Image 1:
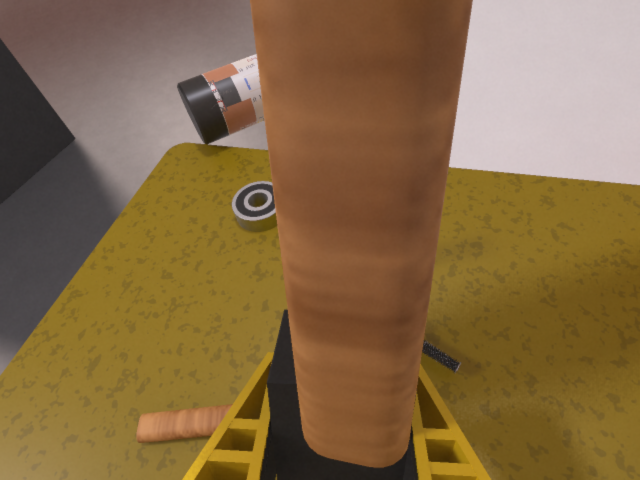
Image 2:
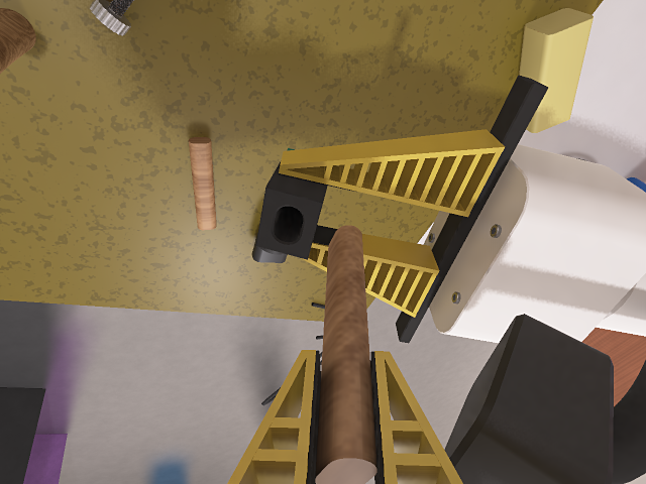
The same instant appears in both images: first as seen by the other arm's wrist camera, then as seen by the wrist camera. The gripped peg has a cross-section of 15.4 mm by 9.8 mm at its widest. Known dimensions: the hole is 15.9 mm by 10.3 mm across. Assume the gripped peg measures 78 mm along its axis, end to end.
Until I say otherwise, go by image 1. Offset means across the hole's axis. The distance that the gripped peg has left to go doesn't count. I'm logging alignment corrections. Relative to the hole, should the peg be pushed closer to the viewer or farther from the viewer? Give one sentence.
It should be pushed farther from the viewer.
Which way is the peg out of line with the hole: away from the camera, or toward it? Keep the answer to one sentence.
It is out of line toward the camera.
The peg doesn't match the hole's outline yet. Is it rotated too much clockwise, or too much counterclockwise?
It's rotated too much clockwise.
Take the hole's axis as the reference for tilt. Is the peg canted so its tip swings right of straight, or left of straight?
Right
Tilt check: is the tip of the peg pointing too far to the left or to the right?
right
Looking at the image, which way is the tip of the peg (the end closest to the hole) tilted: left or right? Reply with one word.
right
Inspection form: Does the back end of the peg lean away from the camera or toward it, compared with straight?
The back end leans 5° toward the camera.
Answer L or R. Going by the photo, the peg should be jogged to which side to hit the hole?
L
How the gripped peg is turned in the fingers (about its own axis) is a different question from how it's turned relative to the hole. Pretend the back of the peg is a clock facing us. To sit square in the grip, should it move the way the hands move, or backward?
It should move backward, 25°.
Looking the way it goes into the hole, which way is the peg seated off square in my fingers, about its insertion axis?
Clockwise
